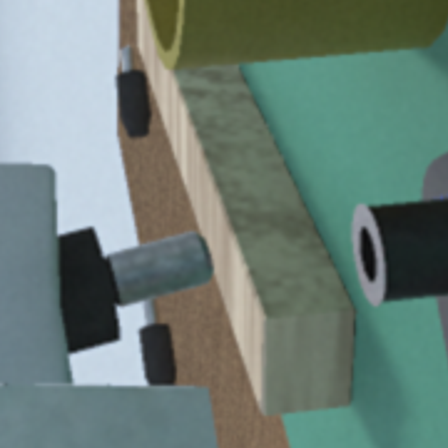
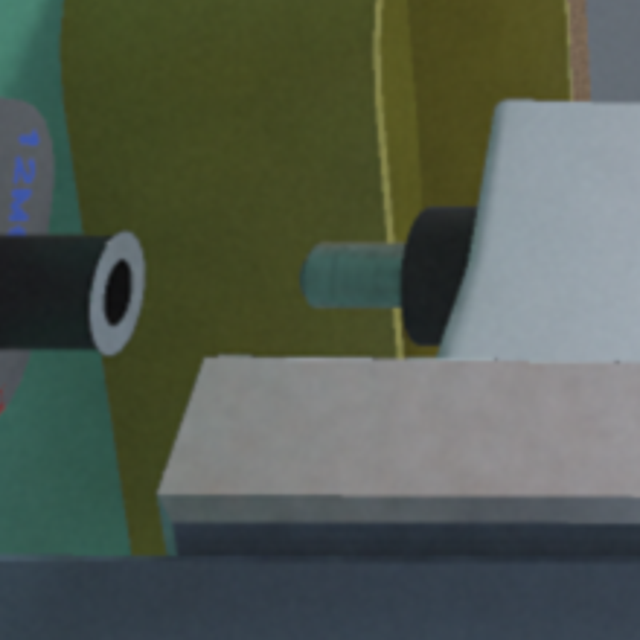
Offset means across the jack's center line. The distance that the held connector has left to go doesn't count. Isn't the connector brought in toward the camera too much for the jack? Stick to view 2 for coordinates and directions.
No

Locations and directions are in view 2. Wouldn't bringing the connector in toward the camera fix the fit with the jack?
Yes

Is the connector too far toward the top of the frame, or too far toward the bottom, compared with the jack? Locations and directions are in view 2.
Too far toward the top

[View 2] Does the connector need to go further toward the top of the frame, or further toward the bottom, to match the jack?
Further toward the bottom

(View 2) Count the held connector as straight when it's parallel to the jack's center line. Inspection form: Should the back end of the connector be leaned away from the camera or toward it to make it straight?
The back end should be leaned 9° away from the camera.
